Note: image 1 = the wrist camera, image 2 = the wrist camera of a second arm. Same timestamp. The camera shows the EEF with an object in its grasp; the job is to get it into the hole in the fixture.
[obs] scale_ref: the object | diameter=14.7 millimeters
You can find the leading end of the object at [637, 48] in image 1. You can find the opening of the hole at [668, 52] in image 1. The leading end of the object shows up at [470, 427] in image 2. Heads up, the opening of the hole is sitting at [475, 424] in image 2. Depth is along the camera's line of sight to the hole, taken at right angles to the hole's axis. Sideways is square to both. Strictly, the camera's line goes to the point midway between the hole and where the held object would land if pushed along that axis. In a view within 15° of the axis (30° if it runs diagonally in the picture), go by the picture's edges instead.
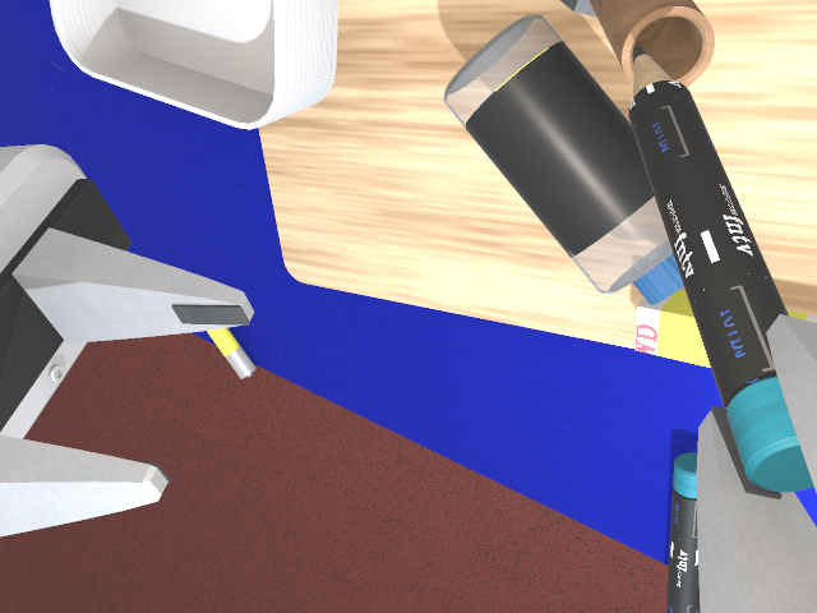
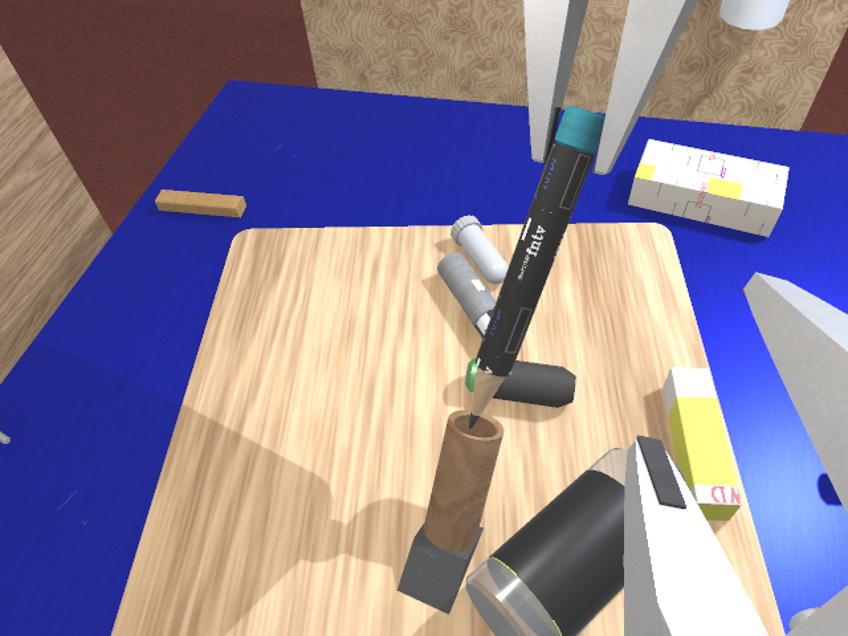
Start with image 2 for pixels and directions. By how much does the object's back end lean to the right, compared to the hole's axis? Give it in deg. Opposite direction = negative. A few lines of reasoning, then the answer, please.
Leading end at [470, 427]
50 mm back along its center line: [510, 318]
If it were straight, that would be at [497, 314]
The difference has a component of 14.2 px to the right
At about 2.65 px/mm, that's 14.2 / 2.65 = 5.4 mm
Its back end leans asin(5.4 / 50) = 6° that way, so its leading end points to the left
Answer: 6
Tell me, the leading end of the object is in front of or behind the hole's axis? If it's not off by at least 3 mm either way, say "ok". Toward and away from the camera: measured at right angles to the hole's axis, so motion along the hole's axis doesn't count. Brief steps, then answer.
Image 2: leading end at [470, 427], hole at [475, 424]
Image 1: leading end at [637, 48], hole at [668, 52]
Let g be the gap along the axis, d the offset away from image 2's camera, and s the offset to the right in image 2
s ≈ -2.0 mm
In image 2 it looks -1.8 mm out along the axis: 0.88 g + 0.48 d = -1.8
In image 1 it looks -5.7 mm across the axis (right is positive): 0.77 d - 0.64 s = -5.7
Solving: g = 2.9 mm, d = -9.1 mm
Answer: In front
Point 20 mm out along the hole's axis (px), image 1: [687, 83]
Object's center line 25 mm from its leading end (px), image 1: [657, 99]
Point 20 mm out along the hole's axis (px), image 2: [486, 382]
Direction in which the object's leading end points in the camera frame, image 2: [-0.28, 0.89, 0.36]
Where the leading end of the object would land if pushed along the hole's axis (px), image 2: [468, 433]
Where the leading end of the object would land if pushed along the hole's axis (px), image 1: [635, 44]
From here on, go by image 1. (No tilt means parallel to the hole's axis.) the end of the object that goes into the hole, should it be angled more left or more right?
left
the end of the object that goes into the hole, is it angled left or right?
right
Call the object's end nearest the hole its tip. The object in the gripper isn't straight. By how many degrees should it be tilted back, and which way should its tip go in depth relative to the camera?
5°, tip away from the camera
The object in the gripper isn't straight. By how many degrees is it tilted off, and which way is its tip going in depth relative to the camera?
5°, tip toward the camera
